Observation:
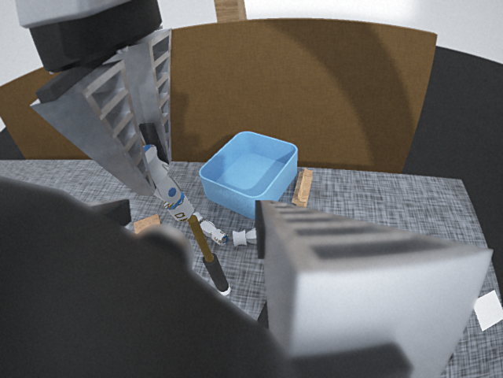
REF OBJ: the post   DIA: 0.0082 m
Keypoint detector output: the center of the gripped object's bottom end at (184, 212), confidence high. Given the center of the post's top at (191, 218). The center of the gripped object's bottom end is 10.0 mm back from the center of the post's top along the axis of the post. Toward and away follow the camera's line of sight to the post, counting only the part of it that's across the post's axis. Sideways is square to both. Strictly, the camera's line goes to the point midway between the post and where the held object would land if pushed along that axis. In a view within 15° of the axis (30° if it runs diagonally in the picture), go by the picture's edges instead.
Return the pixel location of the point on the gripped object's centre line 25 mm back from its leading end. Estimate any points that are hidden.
(168, 192)

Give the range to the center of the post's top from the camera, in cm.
21.0 cm

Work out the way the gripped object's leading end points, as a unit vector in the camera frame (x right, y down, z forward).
[0.27, 0.61, 0.74]

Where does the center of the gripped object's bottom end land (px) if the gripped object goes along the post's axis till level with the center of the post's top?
(187, 220)

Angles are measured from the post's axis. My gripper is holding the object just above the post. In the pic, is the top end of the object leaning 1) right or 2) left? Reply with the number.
2

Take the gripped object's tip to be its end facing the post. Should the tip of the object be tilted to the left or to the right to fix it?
The tip should be tilted to the left.

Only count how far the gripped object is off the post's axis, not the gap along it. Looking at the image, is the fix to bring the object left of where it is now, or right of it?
The fix is to bring it right.

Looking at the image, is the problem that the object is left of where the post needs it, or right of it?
It's left of it.
